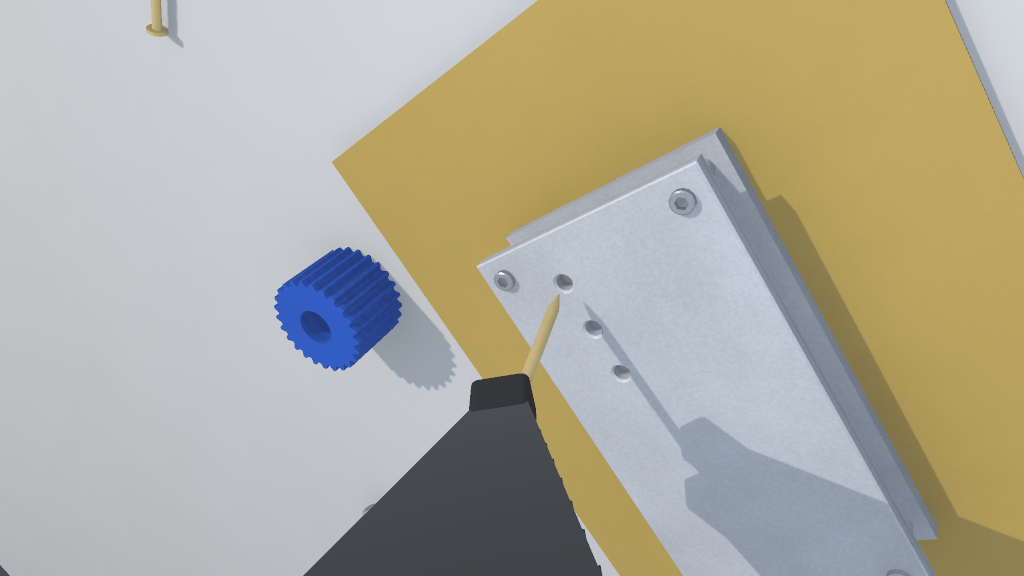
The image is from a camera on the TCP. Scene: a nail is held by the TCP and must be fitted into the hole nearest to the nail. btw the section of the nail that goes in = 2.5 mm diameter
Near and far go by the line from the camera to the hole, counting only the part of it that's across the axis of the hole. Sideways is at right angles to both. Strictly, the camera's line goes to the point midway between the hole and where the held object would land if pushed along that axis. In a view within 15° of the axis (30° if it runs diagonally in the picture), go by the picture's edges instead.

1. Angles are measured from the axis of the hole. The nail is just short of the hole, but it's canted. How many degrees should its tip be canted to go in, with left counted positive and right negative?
-14°

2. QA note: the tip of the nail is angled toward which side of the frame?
Left

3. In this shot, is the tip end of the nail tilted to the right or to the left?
It's tilted to the left.

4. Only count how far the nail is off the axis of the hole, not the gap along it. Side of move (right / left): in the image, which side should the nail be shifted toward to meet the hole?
Left

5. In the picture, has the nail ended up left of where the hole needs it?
No

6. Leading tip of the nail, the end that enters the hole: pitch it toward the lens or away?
Away

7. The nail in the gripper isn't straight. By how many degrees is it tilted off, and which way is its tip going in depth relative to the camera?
16°, tip toward the camera
